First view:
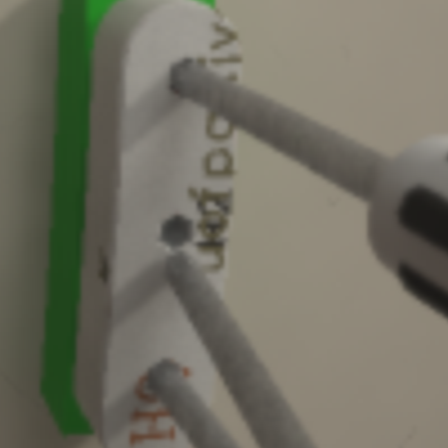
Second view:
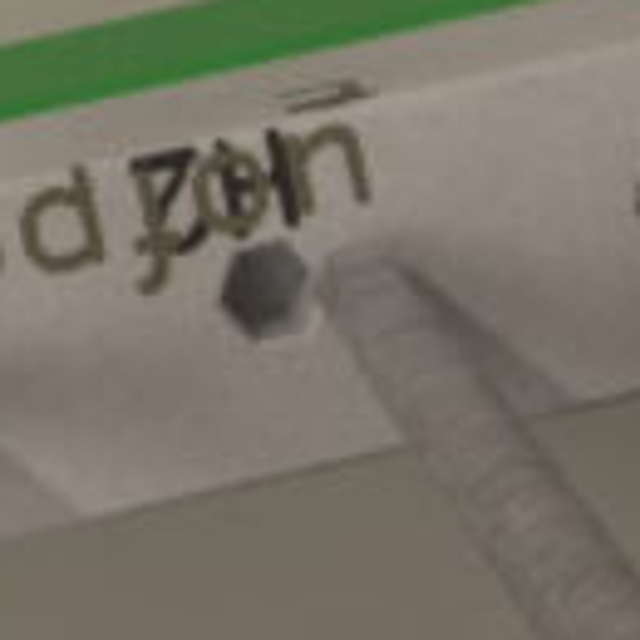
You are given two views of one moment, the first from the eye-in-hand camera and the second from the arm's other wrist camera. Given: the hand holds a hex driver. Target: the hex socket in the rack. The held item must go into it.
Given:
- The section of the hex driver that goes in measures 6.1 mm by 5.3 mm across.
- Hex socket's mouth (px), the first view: (176,233)
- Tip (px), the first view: (179,265)
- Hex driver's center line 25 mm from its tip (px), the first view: (211,318)
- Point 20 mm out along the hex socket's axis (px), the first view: (216,271)
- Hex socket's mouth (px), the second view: (272,294)
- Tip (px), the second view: (357,282)
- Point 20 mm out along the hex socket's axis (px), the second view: (343,380)
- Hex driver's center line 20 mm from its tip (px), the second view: (450,412)
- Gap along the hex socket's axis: 2.2 mm
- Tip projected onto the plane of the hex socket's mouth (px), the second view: (349,274)
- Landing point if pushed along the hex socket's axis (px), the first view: (175,260)
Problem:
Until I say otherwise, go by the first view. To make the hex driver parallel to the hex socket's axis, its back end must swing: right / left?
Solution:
Right
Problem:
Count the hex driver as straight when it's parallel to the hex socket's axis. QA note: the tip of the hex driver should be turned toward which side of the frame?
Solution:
Left
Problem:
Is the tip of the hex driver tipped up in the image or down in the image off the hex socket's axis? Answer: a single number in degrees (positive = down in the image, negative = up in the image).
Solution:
-0.2
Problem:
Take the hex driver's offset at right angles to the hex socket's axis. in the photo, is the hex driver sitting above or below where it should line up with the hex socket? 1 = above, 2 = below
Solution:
2
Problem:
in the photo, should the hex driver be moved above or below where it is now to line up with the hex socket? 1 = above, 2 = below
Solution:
1
